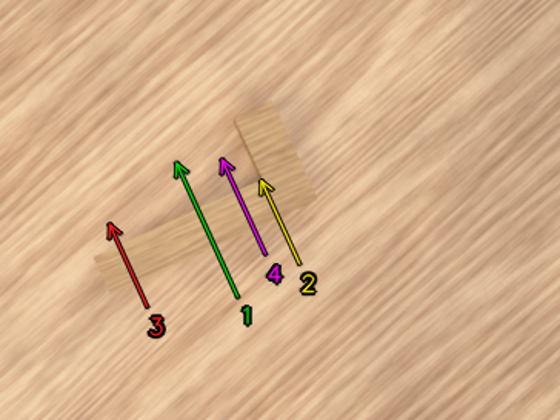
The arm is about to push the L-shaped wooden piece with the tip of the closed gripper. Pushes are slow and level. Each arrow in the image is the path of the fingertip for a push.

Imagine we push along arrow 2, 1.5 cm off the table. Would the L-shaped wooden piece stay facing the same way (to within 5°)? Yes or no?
No
